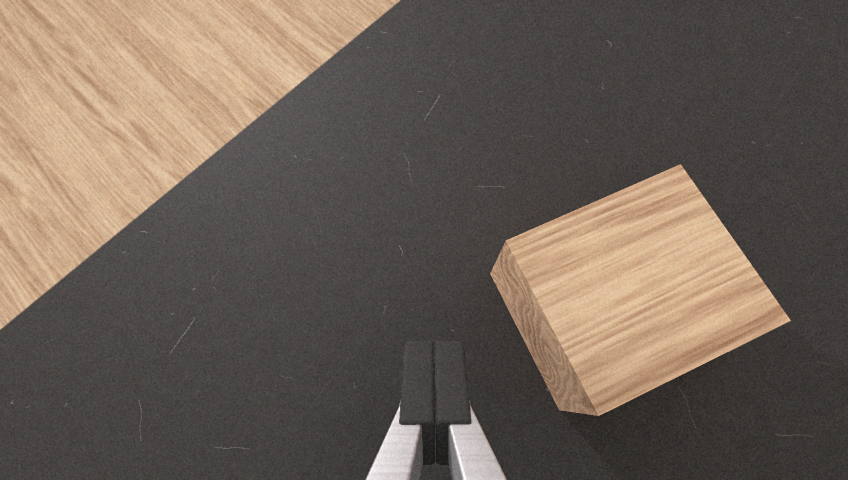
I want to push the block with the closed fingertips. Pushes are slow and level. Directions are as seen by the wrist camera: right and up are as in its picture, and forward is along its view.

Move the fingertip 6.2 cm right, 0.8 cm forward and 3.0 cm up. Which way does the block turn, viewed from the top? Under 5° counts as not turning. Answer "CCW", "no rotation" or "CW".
CW
